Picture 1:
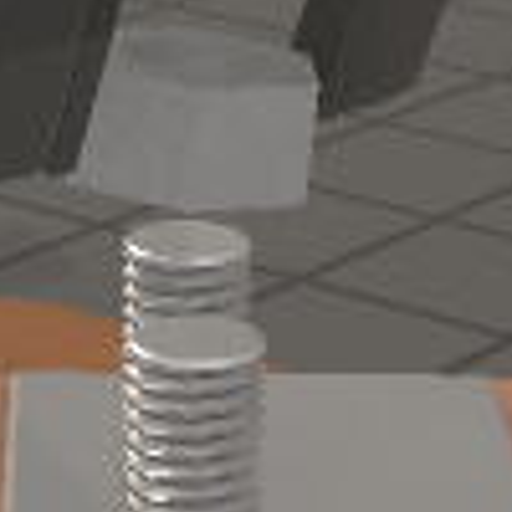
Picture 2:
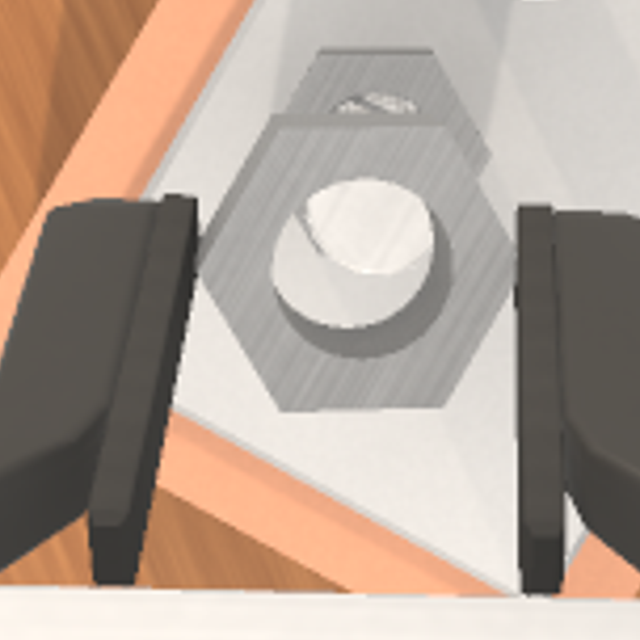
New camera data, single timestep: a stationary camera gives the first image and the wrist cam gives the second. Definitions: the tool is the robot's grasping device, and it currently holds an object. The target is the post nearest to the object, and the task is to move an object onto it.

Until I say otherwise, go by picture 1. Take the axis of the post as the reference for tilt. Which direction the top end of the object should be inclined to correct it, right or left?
It should be inclined to the left.

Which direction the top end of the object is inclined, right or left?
It is inclined to the right.

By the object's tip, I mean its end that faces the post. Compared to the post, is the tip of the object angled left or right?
Left.

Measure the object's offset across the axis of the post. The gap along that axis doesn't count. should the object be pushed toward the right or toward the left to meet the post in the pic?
toward the right

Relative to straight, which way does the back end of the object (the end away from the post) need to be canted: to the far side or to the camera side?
Camera side

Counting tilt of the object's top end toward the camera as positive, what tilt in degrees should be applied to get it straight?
3°

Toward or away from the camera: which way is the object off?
Toward the camera
